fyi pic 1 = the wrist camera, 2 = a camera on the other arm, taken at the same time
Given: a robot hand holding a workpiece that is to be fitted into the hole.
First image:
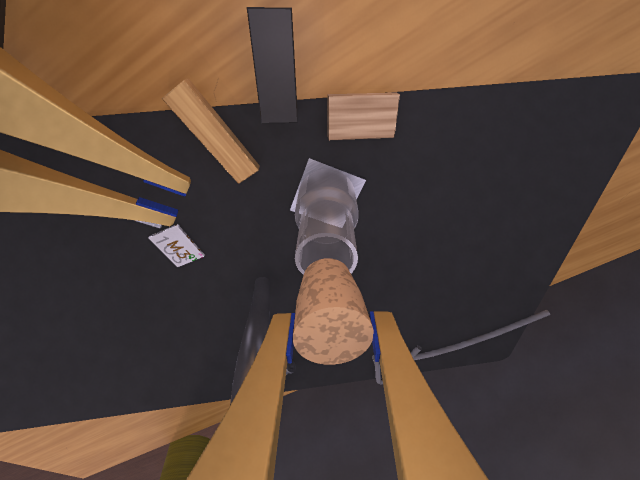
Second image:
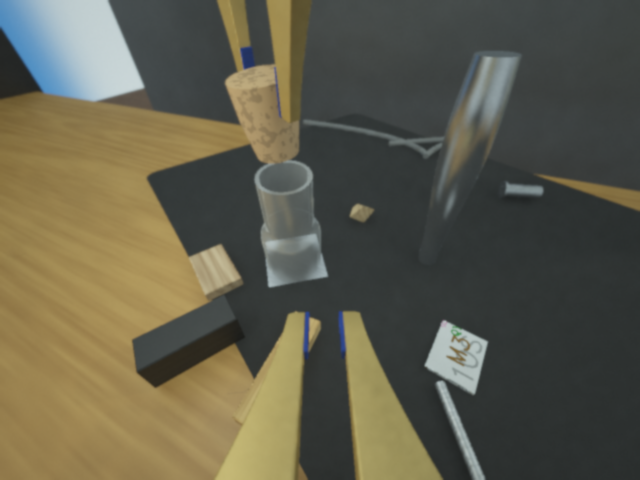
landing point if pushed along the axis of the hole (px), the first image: (326, 257)
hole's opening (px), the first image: (326, 259)
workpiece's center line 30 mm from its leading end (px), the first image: (332, 329)
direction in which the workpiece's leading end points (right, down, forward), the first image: [-0.07, -0.48, 0.87]
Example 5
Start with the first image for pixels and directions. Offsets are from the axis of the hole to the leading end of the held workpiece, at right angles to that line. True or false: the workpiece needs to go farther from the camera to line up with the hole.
True
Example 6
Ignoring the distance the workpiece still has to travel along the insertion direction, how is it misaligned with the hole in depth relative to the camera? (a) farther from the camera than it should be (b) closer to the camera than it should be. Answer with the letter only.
b
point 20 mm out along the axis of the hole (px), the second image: (279, 141)
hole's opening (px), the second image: (283, 176)
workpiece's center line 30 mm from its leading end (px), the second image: (262, 85)
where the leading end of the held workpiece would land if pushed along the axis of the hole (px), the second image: (281, 176)
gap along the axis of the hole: 15 mm
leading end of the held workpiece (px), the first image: (326, 278)
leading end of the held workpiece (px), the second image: (278, 151)
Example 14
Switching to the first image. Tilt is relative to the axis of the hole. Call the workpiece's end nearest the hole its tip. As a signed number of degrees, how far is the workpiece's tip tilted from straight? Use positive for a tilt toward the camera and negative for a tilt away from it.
-4°
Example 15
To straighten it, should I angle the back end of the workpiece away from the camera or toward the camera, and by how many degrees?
Away from the camera, 4 degrees
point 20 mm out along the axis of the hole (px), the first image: (326, 287)
